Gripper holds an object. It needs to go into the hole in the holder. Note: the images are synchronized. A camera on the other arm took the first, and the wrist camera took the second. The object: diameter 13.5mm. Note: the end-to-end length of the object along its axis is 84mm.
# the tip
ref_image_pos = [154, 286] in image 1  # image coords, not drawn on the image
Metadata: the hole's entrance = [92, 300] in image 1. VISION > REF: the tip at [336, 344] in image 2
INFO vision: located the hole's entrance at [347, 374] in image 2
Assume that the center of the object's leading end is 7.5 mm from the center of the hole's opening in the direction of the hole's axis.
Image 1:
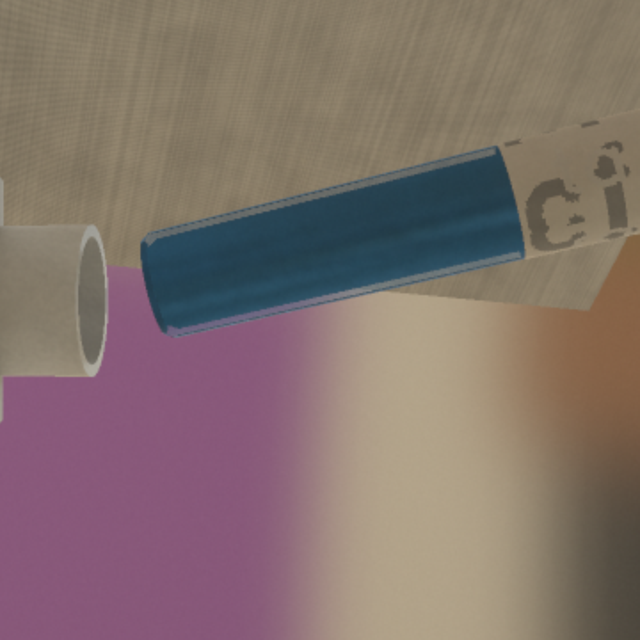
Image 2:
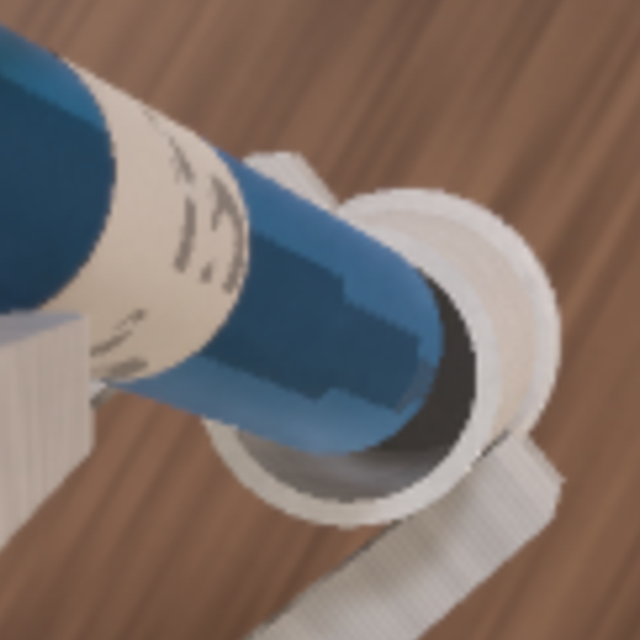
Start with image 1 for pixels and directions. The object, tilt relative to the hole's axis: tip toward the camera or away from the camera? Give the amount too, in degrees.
away, 1 degree

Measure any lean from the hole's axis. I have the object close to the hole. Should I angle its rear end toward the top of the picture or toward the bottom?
Bottom

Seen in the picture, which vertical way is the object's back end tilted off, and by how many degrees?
Up, 13°

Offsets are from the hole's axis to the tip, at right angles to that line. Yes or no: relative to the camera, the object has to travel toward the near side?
Yes

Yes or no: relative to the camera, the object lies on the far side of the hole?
Yes
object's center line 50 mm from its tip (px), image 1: [581, 185]
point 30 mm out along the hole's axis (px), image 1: [341, 300]
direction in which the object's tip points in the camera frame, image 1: [-0.93, 0.23, 0.28]
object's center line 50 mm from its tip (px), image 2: [67, 223]
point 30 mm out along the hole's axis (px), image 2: [289, 409]
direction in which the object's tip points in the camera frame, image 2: [0.31, 0.15, 0.94]
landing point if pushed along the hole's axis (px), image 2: [349, 338]
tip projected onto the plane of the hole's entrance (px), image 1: [95, 287]
